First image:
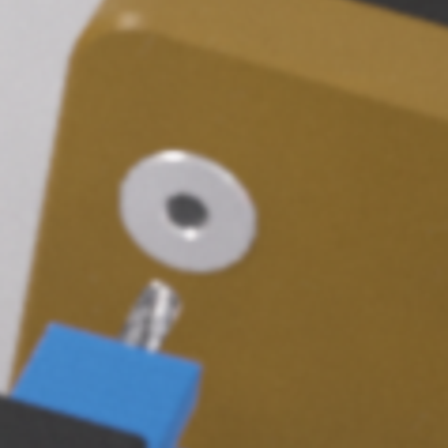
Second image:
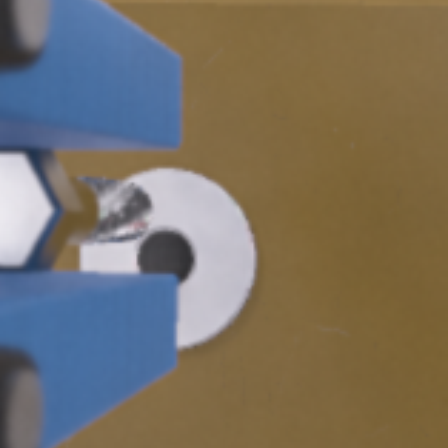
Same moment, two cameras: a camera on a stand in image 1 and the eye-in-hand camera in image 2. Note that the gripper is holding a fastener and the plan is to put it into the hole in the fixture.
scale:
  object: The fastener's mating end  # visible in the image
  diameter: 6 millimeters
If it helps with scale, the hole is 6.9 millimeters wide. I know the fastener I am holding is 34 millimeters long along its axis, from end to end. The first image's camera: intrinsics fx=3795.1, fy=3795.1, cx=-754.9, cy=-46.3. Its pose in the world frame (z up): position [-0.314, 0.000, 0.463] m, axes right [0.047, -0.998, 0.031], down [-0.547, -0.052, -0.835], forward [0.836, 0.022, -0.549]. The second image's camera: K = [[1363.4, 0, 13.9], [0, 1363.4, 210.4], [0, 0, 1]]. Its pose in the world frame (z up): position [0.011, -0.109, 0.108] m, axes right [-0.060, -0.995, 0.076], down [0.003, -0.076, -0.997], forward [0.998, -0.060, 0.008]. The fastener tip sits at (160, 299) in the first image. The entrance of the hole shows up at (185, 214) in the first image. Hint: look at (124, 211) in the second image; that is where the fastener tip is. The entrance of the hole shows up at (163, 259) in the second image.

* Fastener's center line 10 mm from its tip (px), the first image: (141, 337)
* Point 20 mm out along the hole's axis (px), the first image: (147, 282)
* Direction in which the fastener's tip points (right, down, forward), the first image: [0.46, -0.50, 0.73]
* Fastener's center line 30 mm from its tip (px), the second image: (11, 209)
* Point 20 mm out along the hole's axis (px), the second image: (110, 258)
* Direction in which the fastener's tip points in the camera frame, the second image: [0.36, 0.00, 0.93]
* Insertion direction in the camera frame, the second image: [0.38, 0.04, 0.92]
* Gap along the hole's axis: 29.5 mm
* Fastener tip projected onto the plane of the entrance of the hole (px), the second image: (201, 220)
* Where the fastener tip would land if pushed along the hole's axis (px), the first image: (216, 197)
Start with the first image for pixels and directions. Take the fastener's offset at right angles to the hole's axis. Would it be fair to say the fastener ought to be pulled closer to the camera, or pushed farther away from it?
pushed
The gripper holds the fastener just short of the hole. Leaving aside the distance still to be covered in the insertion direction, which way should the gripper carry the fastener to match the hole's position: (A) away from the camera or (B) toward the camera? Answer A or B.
A
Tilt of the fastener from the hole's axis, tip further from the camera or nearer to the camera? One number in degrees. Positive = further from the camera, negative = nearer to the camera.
-1
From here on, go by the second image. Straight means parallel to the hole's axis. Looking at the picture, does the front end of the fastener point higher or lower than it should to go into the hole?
higher
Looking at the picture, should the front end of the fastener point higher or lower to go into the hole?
lower
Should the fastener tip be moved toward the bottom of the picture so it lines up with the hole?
Yes
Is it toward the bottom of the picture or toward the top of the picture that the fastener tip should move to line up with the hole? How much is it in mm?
Down, 4.9 mm
